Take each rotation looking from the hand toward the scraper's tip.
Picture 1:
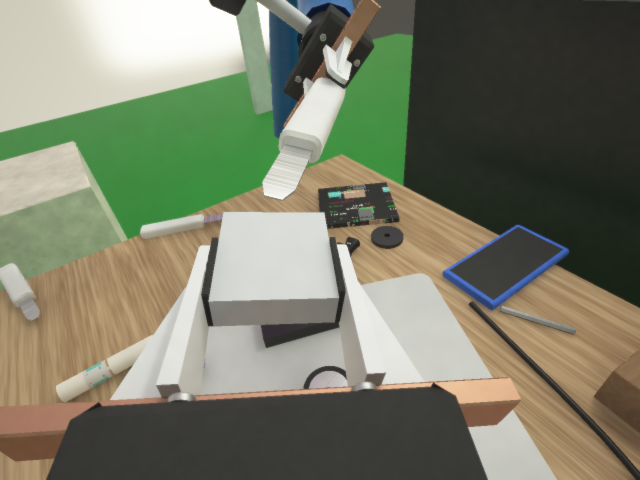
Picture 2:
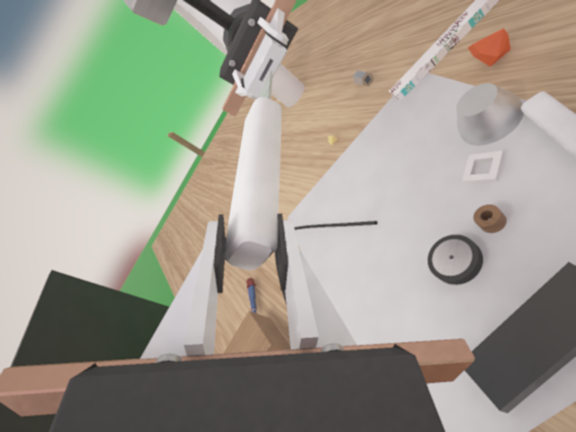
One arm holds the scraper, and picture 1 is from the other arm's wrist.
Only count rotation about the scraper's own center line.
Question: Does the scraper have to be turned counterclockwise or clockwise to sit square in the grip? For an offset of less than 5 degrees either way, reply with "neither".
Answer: Counterclockwise
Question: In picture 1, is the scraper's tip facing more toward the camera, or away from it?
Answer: Toward
